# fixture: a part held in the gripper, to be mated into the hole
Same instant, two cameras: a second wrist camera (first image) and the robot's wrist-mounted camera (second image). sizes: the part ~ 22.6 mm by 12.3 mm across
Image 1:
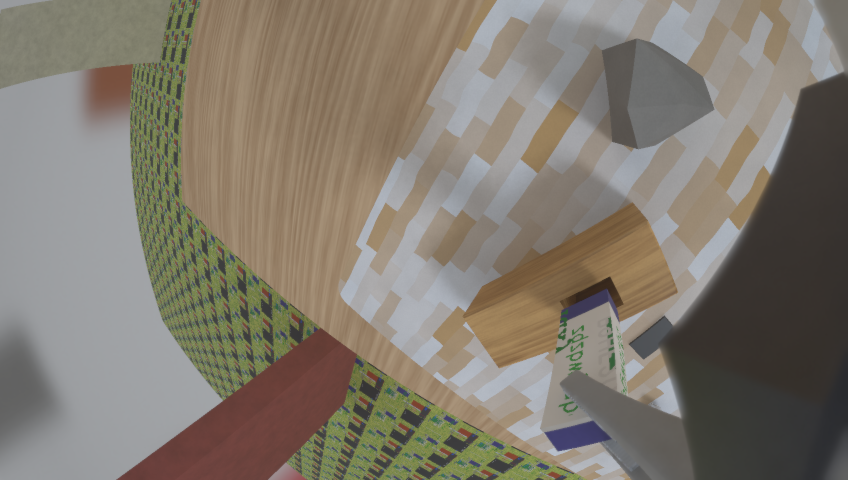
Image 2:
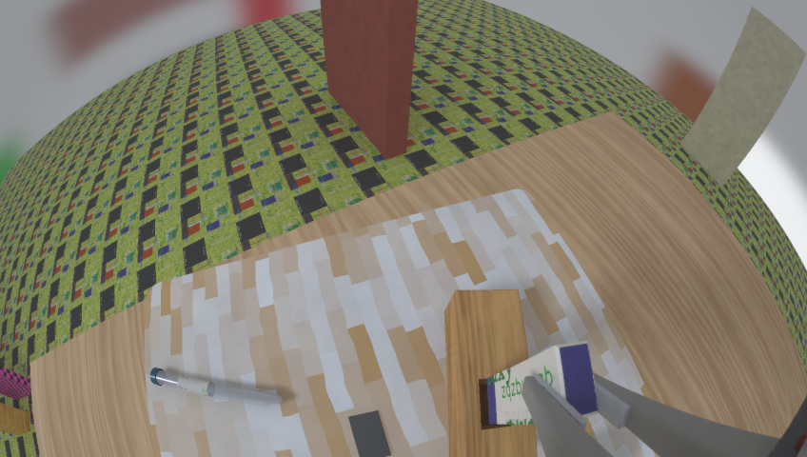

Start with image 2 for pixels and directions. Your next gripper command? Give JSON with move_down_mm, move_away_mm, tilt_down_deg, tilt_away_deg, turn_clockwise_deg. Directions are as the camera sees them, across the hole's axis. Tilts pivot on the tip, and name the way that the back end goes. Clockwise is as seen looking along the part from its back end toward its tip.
{"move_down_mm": 1.1, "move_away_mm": -0.4, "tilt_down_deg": 0, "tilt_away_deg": 0, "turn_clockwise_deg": 0}
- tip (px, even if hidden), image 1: [589, 309]
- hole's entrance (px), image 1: [591, 302]
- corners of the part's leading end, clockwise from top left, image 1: [564, 309], [605, 290], [614, 308], [574, 327]
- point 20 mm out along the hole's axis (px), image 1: [592, 327]
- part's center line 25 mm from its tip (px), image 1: [590, 343]
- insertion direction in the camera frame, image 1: [0.44, -0.31, 0.84]
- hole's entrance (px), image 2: [495, 402]
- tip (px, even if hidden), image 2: [499, 399]
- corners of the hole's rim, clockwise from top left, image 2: [478, 379], [508, 376], [511, 425], [481, 429]
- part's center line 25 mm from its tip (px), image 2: [520, 395]
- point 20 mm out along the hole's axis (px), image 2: [510, 400]
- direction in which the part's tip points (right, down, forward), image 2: [-0.04, 0.58, 0.81]
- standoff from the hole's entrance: 0.54 cm
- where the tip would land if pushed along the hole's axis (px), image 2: [495, 400]
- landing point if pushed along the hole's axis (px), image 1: [589, 303]

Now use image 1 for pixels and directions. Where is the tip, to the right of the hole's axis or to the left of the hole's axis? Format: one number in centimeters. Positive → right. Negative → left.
-0.12

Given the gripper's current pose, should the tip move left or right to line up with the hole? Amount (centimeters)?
0.12 cm right
